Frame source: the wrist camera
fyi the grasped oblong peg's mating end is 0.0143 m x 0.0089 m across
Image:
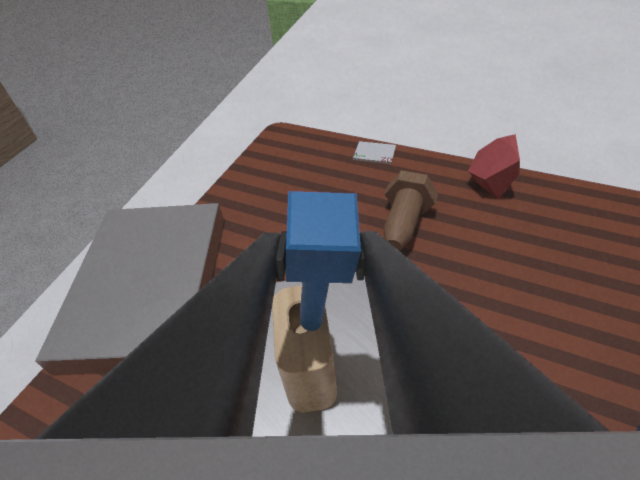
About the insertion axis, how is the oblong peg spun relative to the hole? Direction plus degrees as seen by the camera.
CW 6°

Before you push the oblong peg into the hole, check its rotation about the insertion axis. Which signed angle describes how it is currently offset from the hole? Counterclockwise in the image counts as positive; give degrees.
-6°

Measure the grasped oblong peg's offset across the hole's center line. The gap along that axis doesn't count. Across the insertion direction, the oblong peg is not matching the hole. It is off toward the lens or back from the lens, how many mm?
Toward the lens, 0.9 mm.

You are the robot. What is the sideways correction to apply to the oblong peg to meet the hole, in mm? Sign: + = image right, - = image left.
-4.6 mm

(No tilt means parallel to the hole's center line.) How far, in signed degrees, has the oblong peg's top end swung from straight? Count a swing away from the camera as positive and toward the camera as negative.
-11°

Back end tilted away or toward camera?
toward

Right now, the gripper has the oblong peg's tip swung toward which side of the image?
Left

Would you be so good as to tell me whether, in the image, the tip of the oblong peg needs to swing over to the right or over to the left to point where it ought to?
It needs to swing 7° over to the right.

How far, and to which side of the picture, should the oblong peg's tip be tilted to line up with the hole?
7° to the right
